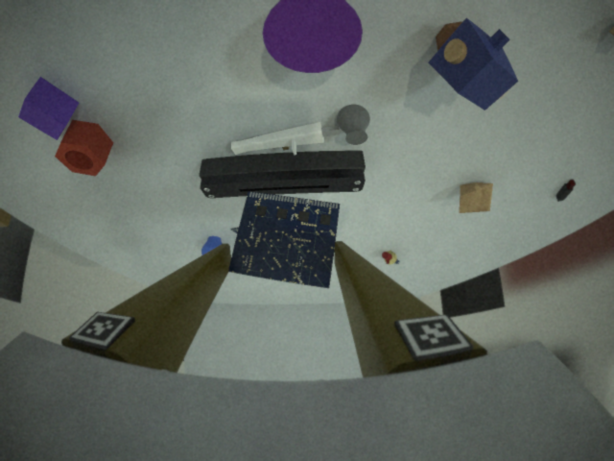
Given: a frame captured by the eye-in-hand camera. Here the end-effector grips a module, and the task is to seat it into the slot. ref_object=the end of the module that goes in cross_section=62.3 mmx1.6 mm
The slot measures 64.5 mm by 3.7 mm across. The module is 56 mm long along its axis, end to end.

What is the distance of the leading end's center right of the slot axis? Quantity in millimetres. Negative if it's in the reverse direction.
6.6
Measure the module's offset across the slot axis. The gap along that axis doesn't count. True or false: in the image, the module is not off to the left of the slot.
True
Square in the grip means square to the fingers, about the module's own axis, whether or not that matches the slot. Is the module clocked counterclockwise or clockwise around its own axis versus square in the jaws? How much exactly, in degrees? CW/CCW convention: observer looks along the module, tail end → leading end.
0°
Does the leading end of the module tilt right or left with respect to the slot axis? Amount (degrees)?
Right, 10°
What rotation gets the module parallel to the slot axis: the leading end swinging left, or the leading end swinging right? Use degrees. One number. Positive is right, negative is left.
-10
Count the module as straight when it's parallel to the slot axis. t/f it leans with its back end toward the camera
false
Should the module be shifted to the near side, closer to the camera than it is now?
No
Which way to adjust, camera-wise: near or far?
Far.
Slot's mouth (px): [283, 188]
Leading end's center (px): [293, 197]
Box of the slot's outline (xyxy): [238, 185, 329, 191]
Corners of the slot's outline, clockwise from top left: [238, 189], [329, 185], [329, 187], [240, 191]
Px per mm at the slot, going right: 1.4
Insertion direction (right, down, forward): [-0.03, -0.93, 0.37]
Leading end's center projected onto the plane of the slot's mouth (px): [293, 182]
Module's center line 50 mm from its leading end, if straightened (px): [294, 271]
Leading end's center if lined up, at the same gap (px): [283, 202]
